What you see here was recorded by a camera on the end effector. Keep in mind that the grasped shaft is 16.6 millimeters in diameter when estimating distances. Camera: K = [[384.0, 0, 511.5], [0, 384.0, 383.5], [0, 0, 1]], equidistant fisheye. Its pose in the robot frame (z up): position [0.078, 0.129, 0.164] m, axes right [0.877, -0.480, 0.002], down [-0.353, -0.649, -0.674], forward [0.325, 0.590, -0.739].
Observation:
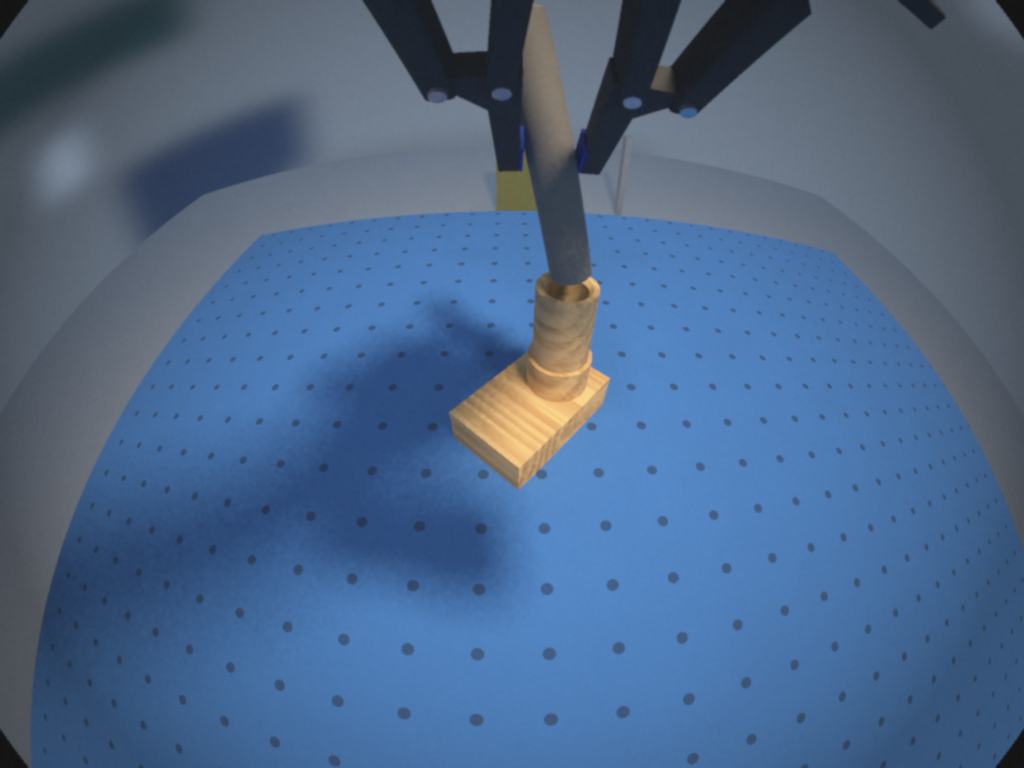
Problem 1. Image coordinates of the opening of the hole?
(567, 286)
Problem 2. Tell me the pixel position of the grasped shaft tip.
(571, 276)
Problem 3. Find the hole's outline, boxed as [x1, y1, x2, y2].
[545, 274, 590, 298]
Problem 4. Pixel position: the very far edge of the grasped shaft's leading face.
(572, 268)
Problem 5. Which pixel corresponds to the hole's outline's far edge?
(569, 274)
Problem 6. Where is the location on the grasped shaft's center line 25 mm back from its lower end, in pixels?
(561, 217)
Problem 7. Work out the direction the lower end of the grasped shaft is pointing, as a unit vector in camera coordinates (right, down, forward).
[0.21, 0.71, 0.67]
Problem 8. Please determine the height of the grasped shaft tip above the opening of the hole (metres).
0.0072
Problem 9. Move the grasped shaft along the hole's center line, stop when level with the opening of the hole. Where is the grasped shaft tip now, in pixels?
(569, 291)
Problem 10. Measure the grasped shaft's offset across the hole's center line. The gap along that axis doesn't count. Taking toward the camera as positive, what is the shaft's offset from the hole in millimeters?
3.7 mm
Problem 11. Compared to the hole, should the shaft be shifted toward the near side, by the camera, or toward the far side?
Toward the far side, 3.7 mm.
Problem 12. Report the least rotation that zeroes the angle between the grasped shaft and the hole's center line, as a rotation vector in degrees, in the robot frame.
[10, 9, 0]
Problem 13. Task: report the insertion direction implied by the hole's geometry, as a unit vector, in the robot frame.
[0.00, 0.00, -1.00]
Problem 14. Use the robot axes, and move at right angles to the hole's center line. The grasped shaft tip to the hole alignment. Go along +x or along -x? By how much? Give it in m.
0.0016 m +x
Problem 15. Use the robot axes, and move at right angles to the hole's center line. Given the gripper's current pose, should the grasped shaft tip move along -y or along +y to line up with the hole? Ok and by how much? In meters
0.0035 m +y
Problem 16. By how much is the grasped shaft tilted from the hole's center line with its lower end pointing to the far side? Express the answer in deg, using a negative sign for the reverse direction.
-2
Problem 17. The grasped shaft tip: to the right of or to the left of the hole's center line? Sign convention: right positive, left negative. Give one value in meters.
0.0010
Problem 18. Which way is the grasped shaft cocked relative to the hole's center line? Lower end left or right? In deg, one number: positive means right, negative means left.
13
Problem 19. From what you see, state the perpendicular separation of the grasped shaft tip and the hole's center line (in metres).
0.0039
